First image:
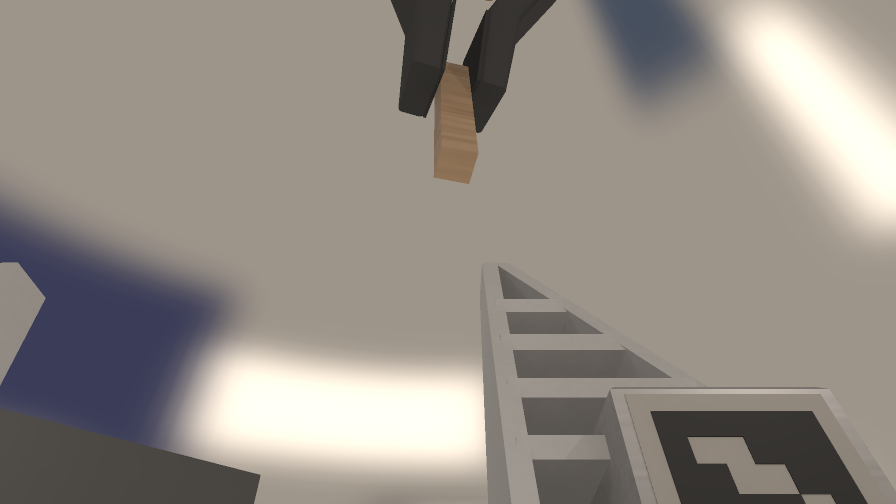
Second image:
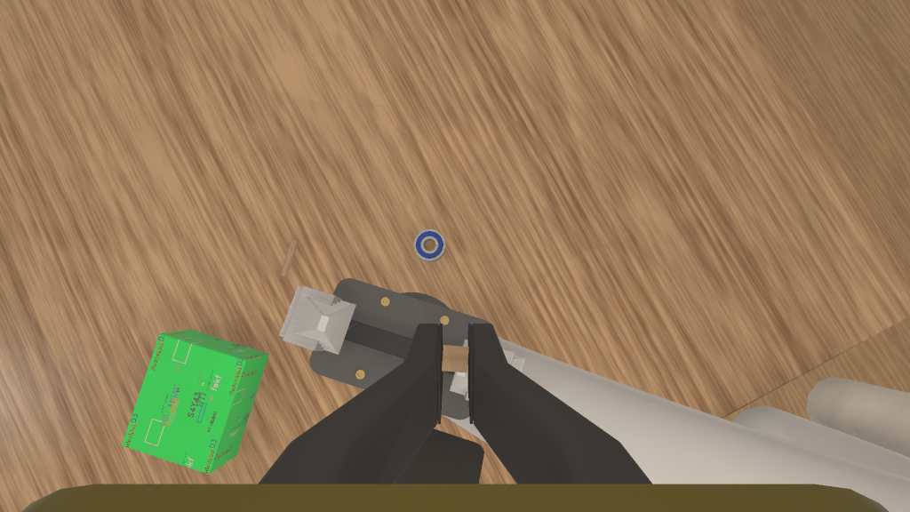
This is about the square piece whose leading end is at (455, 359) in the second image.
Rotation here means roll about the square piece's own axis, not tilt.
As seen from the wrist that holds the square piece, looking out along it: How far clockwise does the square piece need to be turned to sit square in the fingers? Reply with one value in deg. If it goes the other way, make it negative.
-4

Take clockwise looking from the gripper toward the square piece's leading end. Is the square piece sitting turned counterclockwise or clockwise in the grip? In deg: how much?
Clockwise, 4°

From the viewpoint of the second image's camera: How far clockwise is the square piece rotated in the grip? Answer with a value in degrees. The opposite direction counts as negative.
4

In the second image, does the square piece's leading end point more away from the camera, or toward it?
Away

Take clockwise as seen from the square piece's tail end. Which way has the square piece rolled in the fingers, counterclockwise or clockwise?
Clockwise
